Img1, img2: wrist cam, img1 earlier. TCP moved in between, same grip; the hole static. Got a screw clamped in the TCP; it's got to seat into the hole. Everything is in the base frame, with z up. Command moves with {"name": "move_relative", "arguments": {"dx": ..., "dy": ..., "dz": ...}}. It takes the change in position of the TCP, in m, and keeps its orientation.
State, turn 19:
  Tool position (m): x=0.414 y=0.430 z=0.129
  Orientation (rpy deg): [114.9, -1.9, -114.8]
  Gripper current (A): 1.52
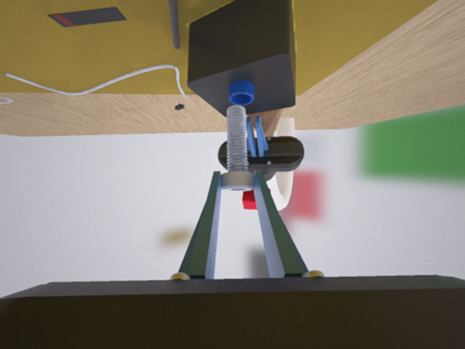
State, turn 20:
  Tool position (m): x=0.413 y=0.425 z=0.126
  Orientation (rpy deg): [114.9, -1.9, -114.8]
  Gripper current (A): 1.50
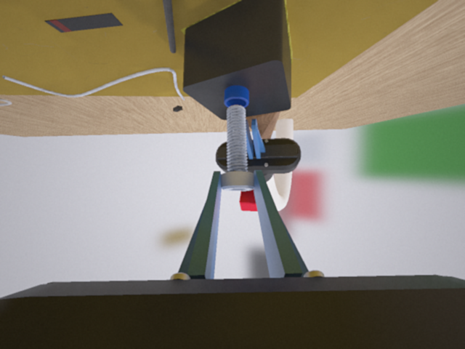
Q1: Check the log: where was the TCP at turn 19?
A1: x=0.414 y=0.430 z=0.129
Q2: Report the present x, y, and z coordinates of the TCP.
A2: x=0.413 y=0.425 z=0.126
